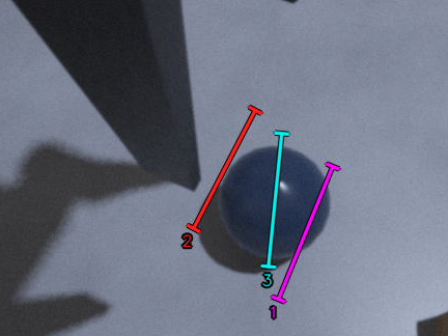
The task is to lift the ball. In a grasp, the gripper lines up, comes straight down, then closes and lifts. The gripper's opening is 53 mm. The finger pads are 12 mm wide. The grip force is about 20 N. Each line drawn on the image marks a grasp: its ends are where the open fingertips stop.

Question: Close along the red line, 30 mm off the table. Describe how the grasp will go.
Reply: It slips out as the fingers close.
